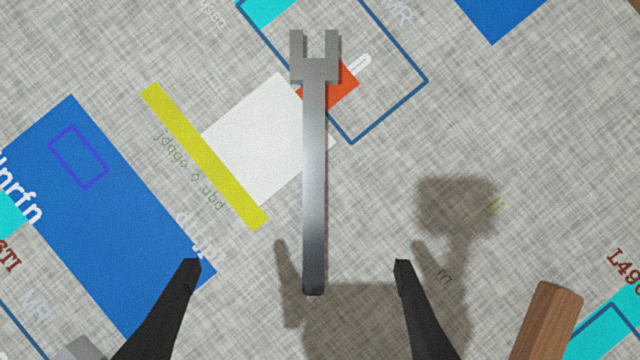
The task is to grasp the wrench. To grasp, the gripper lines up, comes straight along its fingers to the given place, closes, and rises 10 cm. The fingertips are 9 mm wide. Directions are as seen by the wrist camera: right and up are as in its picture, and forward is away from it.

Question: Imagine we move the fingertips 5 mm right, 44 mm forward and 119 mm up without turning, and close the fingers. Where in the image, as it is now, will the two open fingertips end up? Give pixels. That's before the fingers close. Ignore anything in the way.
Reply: [235, 46] and [385, 47]

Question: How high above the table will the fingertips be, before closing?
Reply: 50 mm

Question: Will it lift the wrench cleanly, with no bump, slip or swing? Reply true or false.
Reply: false

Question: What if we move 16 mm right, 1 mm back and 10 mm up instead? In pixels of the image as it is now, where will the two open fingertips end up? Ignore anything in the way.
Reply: [233, 242] and [428, 243]

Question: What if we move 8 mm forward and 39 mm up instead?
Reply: [206, 180] and [390, 181]
